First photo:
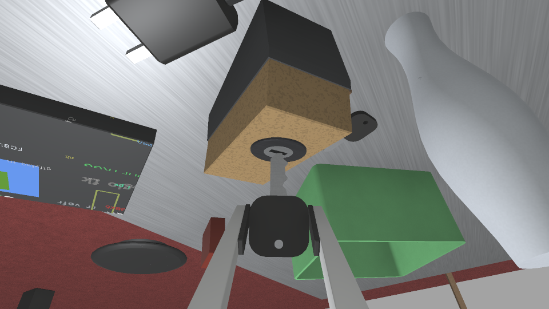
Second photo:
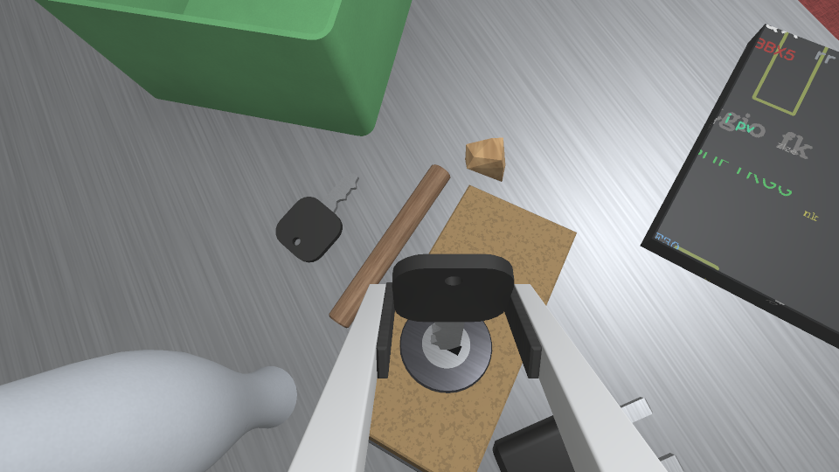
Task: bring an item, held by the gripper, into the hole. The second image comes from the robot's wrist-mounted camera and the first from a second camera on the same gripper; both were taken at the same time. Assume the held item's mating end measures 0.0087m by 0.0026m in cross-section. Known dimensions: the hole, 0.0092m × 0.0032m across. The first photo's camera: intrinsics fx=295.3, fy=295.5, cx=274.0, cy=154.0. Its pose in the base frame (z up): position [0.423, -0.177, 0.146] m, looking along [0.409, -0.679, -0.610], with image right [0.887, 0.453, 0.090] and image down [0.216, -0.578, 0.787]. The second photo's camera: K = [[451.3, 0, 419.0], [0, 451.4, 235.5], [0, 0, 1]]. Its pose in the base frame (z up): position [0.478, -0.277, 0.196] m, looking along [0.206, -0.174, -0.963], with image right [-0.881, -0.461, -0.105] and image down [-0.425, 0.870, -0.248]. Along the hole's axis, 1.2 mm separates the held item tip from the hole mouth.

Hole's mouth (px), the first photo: (278, 152)
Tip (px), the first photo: (279, 153)
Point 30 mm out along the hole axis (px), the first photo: (276, 211)
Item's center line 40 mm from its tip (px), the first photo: (278, 237)
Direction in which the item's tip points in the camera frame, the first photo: [0.01, -0.95, 0.30]
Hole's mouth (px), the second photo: (446, 343)
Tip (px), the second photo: (444, 345)
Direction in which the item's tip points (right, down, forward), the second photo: [0.00, 0.57, 0.82]
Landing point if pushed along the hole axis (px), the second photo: (444, 346)
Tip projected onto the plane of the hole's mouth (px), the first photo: (279, 151)
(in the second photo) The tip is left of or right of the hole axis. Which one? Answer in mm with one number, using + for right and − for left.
0
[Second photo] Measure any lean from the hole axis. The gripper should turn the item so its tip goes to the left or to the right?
So the tip goes to the left.
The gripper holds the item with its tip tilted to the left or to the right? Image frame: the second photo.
The tip is tilted to the right.
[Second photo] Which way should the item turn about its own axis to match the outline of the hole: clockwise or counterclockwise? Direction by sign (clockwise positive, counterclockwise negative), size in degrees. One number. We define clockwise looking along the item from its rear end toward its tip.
28
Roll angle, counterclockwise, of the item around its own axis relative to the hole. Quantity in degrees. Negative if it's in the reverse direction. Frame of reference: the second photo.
28
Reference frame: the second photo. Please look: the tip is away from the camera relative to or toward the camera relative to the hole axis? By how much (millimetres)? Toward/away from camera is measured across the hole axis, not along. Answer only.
Toward, 1 mm
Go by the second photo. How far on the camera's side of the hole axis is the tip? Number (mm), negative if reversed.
1
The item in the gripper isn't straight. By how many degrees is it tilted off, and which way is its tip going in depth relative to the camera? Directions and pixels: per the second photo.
5°, tip toward the camera
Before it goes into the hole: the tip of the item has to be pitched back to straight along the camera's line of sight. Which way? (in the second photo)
Away from the lens
